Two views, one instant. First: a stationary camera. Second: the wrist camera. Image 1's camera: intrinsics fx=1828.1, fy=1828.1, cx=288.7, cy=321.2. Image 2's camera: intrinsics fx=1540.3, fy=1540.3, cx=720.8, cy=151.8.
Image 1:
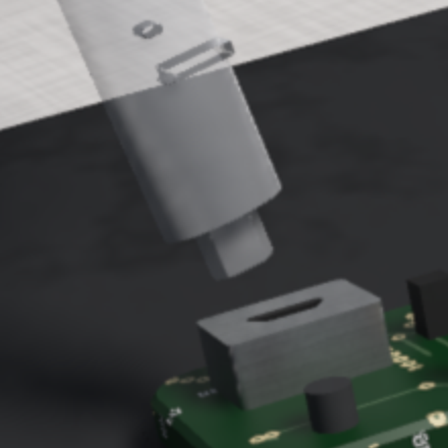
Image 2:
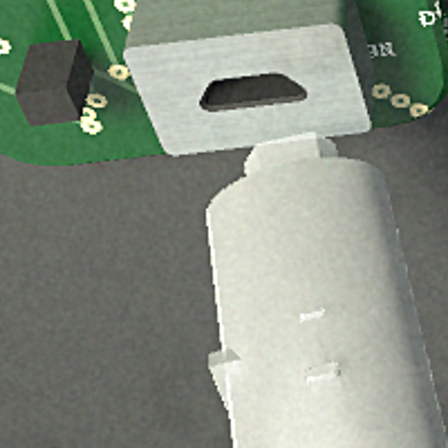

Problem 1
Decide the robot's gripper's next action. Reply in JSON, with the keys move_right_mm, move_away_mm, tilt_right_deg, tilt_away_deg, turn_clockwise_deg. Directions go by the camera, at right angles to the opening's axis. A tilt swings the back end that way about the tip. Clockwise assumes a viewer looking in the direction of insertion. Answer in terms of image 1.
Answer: {"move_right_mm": 3.9, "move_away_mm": -0.5, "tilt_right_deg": 11, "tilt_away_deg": 3, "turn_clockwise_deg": -2}

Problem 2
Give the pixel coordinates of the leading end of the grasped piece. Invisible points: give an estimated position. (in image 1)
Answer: [245, 267]

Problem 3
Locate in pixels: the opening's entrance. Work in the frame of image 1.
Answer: [287, 311]

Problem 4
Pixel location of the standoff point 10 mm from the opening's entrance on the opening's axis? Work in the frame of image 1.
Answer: [271, 233]

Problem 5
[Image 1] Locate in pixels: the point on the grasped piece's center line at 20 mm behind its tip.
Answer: [181, 118]

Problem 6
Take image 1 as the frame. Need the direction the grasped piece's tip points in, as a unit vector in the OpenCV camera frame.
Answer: [0.37, 0.87, 0.33]

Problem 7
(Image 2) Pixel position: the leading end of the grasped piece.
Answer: [287, 145]

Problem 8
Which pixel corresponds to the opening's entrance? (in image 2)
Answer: [251, 91]

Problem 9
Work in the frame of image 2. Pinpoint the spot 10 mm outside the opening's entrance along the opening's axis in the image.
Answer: [240, 165]

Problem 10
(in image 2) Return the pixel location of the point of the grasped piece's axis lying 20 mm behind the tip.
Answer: [315, 302]

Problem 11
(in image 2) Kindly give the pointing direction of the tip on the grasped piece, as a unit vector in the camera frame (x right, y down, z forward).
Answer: [-0.31, -0.66, 0.68]

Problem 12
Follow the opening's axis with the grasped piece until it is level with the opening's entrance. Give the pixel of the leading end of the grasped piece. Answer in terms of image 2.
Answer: [293, 98]

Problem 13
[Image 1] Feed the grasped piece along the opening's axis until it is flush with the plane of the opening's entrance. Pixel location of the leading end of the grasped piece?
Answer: [256, 316]

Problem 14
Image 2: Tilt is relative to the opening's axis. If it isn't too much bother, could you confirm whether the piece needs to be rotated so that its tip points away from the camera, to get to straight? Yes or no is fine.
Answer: No

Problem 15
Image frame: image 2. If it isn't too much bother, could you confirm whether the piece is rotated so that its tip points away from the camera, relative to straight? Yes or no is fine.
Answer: Yes
